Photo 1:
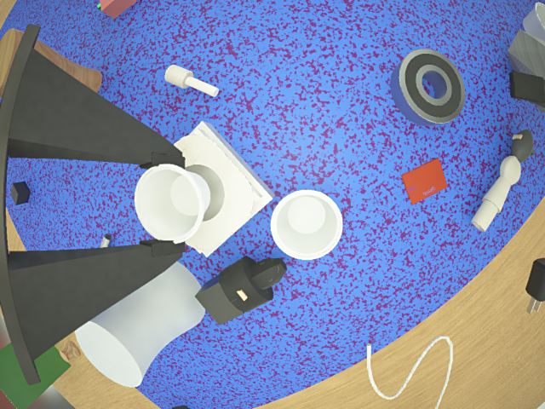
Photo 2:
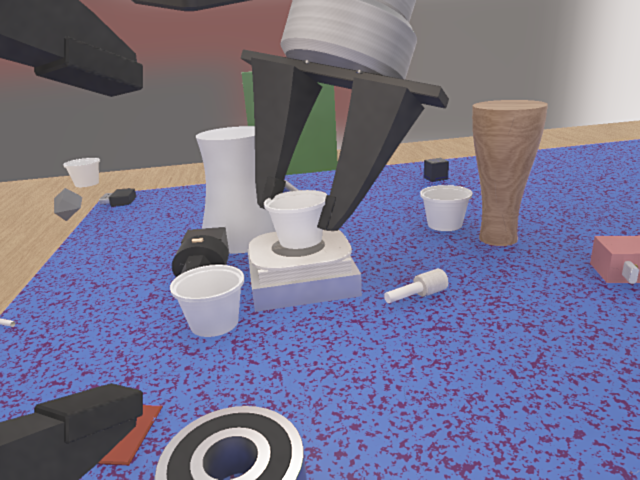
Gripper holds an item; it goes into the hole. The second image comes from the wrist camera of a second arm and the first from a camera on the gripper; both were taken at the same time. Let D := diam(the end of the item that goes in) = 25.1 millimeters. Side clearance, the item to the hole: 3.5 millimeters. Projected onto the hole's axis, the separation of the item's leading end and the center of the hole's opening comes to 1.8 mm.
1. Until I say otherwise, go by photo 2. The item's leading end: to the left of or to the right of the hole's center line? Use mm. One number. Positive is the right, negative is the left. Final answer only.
2.0
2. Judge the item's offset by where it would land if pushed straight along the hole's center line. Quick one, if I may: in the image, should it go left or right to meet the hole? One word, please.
left
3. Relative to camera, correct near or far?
Near
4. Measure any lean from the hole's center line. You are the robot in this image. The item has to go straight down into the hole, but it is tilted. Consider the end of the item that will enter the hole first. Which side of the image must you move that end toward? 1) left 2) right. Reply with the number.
1
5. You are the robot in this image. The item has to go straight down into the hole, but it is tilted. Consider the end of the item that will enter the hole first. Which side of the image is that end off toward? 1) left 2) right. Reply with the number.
2
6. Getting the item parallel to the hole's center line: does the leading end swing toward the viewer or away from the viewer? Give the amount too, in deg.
1° away
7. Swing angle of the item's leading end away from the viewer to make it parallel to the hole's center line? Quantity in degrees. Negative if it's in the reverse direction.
1
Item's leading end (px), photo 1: (189, 194)
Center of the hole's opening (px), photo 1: (197, 193)
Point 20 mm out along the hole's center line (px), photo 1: (180, 199)
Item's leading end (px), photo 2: (301, 240)
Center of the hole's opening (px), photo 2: (298, 245)
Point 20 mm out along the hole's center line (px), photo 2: (295, 214)
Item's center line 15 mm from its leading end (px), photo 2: (298, 216)
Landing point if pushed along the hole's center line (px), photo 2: (301, 243)
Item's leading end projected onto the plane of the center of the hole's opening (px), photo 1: (190, 194)
